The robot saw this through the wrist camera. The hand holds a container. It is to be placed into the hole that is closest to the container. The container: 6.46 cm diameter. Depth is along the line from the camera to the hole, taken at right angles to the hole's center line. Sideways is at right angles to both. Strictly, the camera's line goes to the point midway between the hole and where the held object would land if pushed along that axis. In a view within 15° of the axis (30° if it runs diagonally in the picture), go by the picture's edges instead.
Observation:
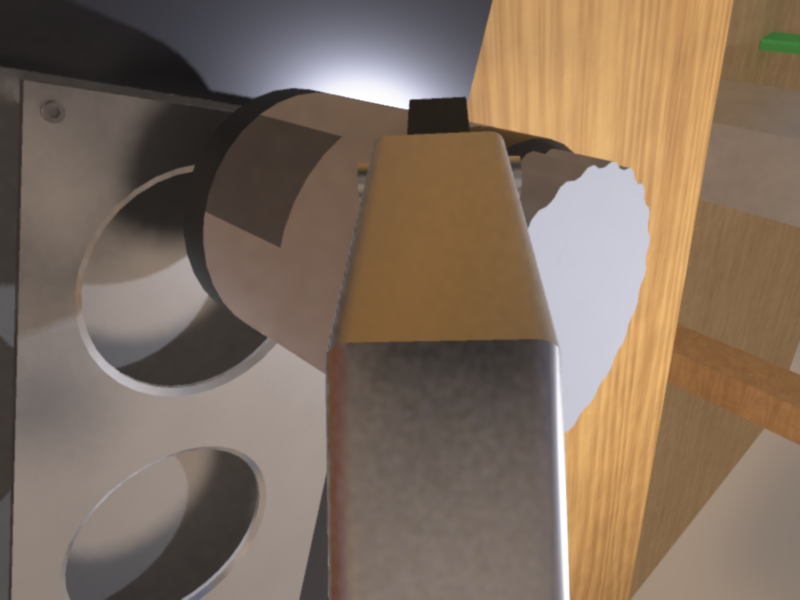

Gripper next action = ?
Tilt the container's rear end 3 degrees toward the bottom of the picture, pivoting on its leading end. Shift the container 30.2 mm toward the bottom of the picture and 1.6 mm nearer to the camera. Then guide it straight in.
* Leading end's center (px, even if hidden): x=288, y=209
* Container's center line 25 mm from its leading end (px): x=347, y=234
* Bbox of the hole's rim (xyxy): [84, 171, 302, 390]
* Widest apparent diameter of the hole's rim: 238 px
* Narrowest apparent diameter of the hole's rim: 198 px
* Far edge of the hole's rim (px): x=283, y=326
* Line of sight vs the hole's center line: 35 degrees
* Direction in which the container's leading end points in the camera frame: [-0.70, -0.34, 0.62]
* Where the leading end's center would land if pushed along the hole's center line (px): x=267, y=199
